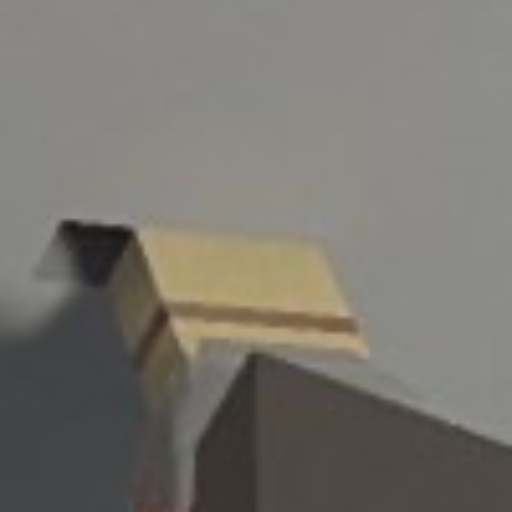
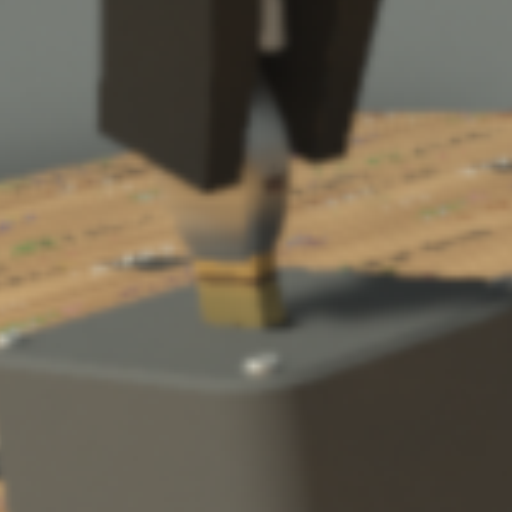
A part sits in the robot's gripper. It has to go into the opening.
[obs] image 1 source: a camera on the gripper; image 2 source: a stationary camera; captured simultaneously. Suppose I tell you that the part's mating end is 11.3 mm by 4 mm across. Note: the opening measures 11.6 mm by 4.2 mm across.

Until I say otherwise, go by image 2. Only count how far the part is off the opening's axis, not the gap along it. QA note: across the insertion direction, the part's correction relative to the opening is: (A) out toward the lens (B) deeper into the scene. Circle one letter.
A
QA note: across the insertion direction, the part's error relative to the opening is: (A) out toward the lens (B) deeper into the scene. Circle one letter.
B
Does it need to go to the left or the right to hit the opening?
right
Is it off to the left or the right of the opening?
left
